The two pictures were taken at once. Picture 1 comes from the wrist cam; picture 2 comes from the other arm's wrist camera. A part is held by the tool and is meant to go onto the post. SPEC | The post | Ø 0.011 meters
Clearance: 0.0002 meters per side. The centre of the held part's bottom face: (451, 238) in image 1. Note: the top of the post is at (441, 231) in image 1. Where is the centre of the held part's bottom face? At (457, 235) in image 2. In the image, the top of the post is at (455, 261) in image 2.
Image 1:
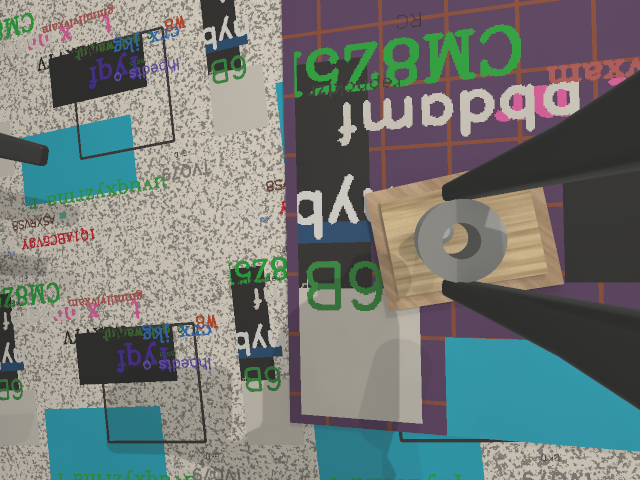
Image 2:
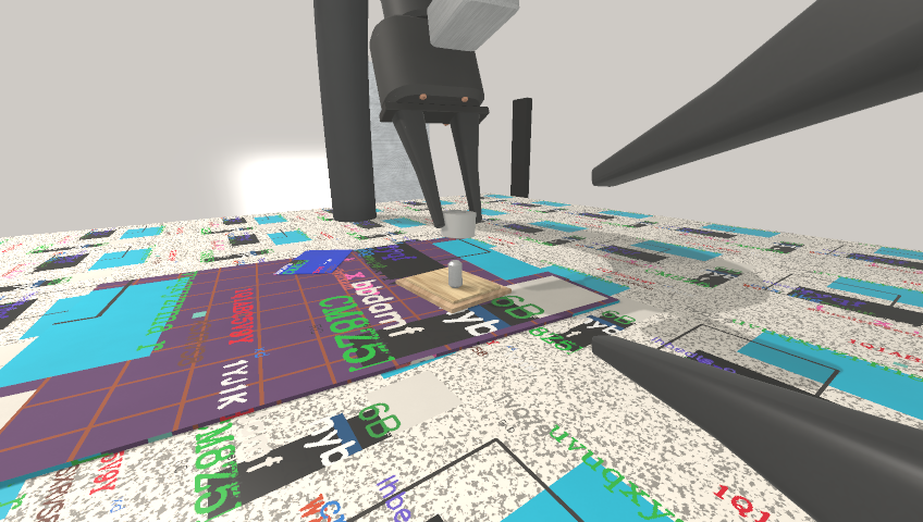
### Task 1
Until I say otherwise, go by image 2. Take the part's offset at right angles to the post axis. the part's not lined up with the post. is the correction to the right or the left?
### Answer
to the left

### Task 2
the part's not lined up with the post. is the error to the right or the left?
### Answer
to the right

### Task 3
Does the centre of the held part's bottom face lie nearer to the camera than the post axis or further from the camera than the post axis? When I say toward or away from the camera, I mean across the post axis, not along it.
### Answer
further

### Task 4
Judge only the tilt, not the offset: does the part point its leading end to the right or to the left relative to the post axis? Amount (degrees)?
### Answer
left, 3.3°

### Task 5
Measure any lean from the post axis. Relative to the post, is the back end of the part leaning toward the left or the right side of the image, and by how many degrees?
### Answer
Toward the right side, 3.3 degrees

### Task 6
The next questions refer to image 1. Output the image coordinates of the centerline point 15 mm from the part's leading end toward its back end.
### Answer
(459, 240)

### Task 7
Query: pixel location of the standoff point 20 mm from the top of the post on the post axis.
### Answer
(449, 229)

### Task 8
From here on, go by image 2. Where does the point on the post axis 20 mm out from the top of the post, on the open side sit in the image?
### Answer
(454, 236)

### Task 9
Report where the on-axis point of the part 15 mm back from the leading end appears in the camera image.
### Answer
(458, 215)

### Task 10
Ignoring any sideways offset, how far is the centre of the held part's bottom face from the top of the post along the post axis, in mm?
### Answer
20.4 mm

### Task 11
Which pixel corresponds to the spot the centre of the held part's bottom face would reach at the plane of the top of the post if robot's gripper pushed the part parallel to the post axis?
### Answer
(458, 260)

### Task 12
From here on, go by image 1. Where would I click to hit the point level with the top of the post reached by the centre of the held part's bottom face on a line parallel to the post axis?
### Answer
(442, 238)
